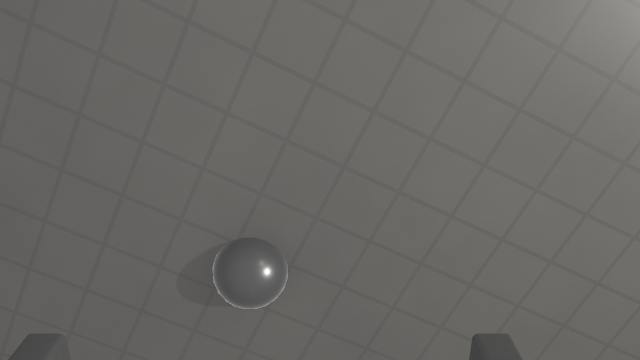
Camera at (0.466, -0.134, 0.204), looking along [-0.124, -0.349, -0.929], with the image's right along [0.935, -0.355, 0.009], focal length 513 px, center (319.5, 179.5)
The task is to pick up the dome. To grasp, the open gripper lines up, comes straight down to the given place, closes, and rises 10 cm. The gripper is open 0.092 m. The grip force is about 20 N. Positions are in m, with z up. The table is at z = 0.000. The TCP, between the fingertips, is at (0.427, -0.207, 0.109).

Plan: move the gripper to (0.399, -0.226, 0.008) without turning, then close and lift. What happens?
It slips out of the fingers as they lift.

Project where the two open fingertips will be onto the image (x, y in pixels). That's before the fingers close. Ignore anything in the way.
(139, 248) and (351, 248)

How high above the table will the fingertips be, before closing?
0.008 m

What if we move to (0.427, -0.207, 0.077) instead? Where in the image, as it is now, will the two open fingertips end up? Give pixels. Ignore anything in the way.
(120, 279) and (438, 280)

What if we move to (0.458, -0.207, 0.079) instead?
(216, 250) and (547, 250)

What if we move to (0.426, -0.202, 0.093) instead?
(83, 298) and (440, 299)

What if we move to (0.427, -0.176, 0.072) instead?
(70, 180) and (403, 181)
